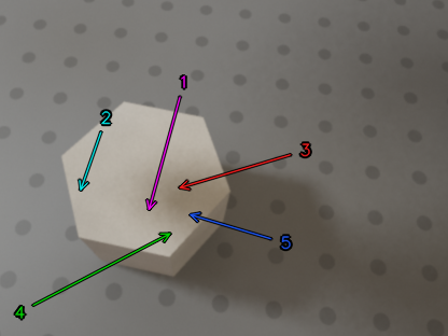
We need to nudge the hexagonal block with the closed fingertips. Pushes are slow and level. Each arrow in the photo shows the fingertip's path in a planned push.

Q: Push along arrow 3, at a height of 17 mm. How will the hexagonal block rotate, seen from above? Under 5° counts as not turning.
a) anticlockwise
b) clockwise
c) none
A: c
